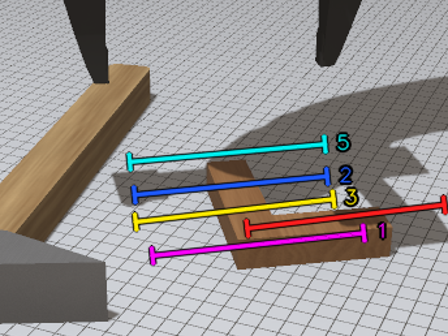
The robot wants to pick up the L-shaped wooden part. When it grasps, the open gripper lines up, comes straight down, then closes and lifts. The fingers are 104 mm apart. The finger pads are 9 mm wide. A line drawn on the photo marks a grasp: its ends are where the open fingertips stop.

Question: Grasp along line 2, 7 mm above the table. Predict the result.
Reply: It's held firmly, and lifts cleanly.
